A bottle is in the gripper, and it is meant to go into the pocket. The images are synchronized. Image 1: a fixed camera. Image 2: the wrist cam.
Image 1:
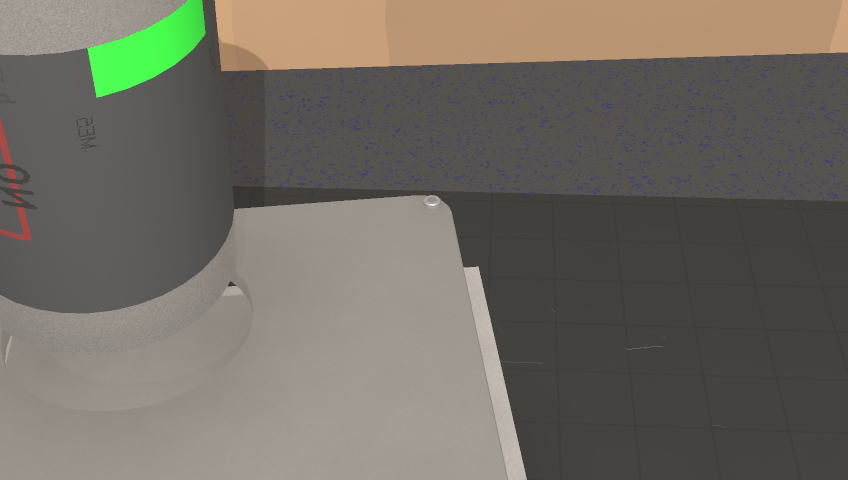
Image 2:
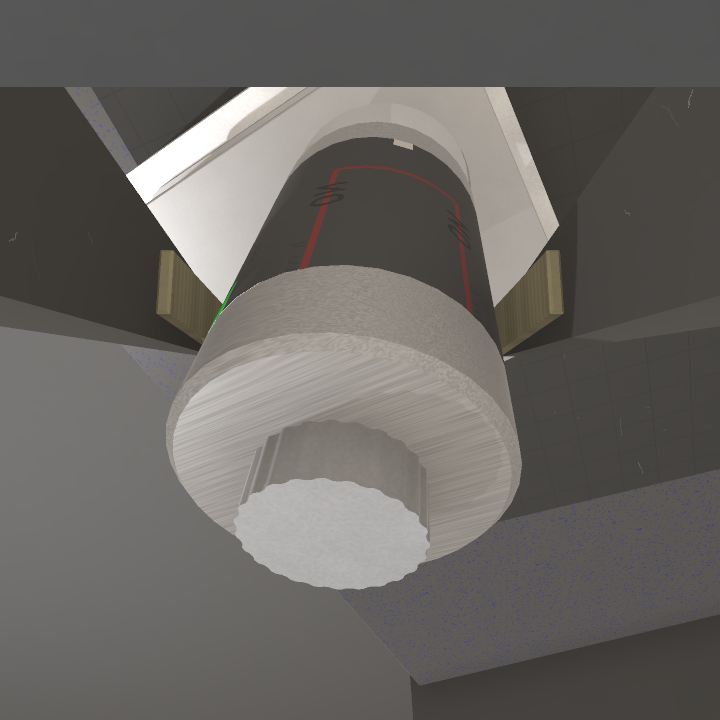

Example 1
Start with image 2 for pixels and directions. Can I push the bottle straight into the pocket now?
Not yet. Tilt the bottle's back end 6° right and 5° to the near side, pivoting on its leading end. Shift the bottle 2.4 mm right. Then push it straight in.
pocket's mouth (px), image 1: [128, 321]
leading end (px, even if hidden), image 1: [109, 261]
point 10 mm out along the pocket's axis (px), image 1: [122, 293]
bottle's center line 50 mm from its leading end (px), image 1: [78, 108]
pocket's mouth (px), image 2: [381, 200]
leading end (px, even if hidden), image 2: [376, 221]
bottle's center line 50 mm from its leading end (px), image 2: [365, 301]
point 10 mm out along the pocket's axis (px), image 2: [382, 208]
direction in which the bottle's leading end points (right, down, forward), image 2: [0.09, -0.63, 0.77]
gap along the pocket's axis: 22.6 mm
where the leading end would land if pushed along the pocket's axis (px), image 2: [375, 200]
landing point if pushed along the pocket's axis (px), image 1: [124, 327]
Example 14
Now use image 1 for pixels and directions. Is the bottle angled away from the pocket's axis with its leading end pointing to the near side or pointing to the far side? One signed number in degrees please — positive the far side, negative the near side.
8
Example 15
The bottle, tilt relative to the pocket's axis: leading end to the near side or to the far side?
far side
